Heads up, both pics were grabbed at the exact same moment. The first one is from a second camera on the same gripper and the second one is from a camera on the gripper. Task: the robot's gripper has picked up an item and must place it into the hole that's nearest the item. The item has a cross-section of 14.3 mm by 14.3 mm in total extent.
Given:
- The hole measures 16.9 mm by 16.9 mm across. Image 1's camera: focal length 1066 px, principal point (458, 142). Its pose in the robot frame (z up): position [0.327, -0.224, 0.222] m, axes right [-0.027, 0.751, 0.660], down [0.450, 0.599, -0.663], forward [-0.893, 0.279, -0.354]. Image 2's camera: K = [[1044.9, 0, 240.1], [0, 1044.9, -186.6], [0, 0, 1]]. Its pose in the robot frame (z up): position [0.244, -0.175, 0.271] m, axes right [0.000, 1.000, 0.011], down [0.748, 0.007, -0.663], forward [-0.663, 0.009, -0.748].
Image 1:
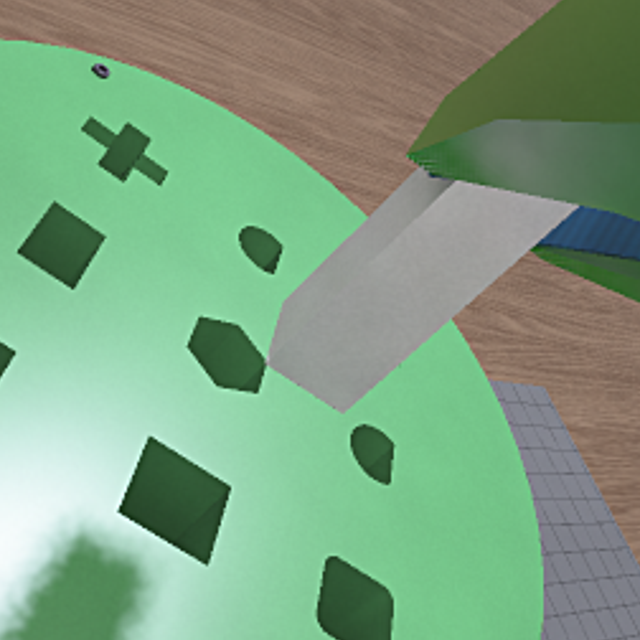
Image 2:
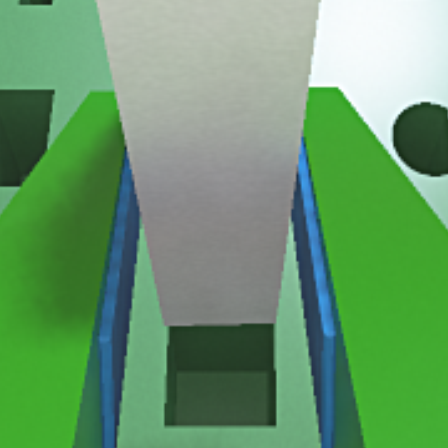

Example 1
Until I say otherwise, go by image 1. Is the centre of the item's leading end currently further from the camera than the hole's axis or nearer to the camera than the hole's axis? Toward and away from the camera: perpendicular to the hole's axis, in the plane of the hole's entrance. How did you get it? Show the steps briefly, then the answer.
Image 1: tip at (311, 357), hole at (177, 498)
Image 2: tip at (219, 266), hole at (221, 365)
Let g be the gap along the axis, d the offset away from image 1's camera, and s the offset downward in image 1
s ≈ -1.4 mm
In image 1 it looks 27.3 mm out along the axis: 0.72 g + 0.69 d = 27.3
In image 2 it looks 11.6 mm out along the axis: 0.24 g + 0.9 d - 0.36 s = 11.6
Solving: g = 35.1 mm, d = 3.0 mm
Answer: Further
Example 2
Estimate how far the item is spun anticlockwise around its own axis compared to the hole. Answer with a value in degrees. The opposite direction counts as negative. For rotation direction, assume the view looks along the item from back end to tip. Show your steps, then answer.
Across its tip, its midline runs from (273, 332) to (348, 381)
Matched to the hole, that would run from (273, 331) to (348, 382)
So it's rolled about 2° anticlockwise
Answer: 2
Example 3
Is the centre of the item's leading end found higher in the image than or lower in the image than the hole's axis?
Higher
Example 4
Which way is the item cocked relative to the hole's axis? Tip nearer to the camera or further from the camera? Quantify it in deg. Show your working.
If it were straight, the item would be seen about 56° from end-on
It's seen about 53° from end-on
Its back end leans 56 - 53 = 3° nearer to the camera, so its tip points further from the camera
Answer: Further, 3 deg
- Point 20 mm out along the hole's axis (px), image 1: (251, 428)
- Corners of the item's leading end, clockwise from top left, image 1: (282, 302), (354, 350), (342, 414), (264, 364)
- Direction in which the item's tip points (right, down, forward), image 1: [-0.65, 0.64, 0.40]
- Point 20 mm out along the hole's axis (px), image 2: (220, 327)
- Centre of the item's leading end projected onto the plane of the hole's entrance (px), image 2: (220, 340)
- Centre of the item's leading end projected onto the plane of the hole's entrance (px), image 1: (182, 482)
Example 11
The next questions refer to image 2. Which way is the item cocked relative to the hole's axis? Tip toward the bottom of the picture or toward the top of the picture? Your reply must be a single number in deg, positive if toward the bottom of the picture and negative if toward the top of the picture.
-3
